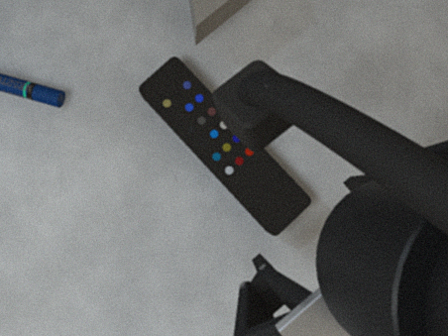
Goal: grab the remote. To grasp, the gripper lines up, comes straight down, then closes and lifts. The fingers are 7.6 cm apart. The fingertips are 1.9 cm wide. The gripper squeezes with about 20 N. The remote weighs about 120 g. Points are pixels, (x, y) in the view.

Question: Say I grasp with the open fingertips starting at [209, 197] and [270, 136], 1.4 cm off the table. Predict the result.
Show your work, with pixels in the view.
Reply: Way in: clear.
The fingers overlap it by 0.5 cm from their tips.
Width at the pads: 4.6 cm
Once gripped, the pads press on it head-on.
Weight: about 120 g
Center of mass: [222, 145], 2.3 cm horizontally from the middle of where it's gripped
The pads can hold that.
Answer: It's held firmly, and lifts cleanly.
